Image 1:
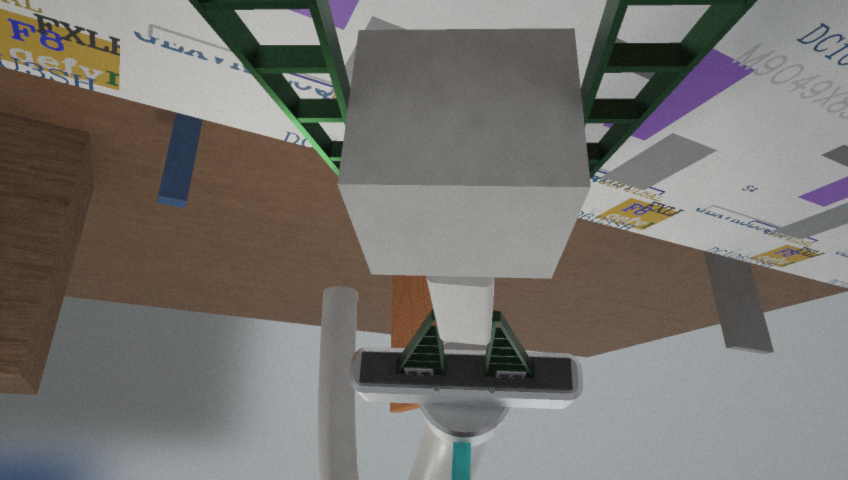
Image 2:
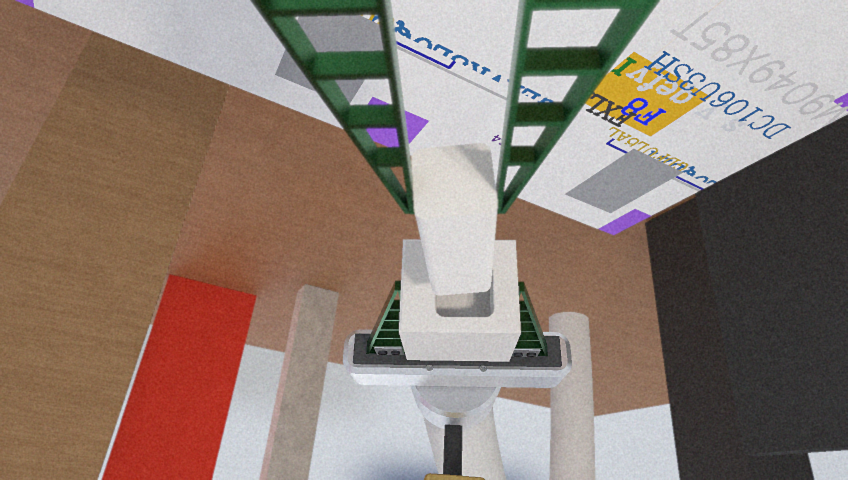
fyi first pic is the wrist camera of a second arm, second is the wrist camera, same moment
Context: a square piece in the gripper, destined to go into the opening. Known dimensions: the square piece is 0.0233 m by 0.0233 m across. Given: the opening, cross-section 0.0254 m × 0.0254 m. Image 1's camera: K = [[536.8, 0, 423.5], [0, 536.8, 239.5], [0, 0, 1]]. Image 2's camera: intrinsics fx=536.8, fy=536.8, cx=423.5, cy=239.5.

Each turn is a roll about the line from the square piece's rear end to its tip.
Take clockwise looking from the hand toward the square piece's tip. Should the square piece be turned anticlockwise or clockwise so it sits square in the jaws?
Clockwise
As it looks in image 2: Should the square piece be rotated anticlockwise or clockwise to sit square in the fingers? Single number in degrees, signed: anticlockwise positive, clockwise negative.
-5
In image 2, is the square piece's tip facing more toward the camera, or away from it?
Away
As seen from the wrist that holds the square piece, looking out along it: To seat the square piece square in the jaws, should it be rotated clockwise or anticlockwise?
Clockwise
